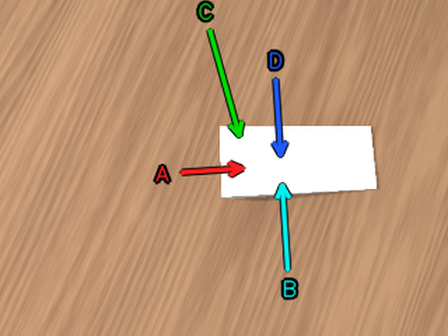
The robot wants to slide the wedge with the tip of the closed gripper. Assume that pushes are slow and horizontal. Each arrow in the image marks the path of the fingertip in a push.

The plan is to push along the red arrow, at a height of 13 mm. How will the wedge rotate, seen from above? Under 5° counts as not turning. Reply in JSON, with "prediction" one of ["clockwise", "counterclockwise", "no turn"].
{"prediction": "no turn"}
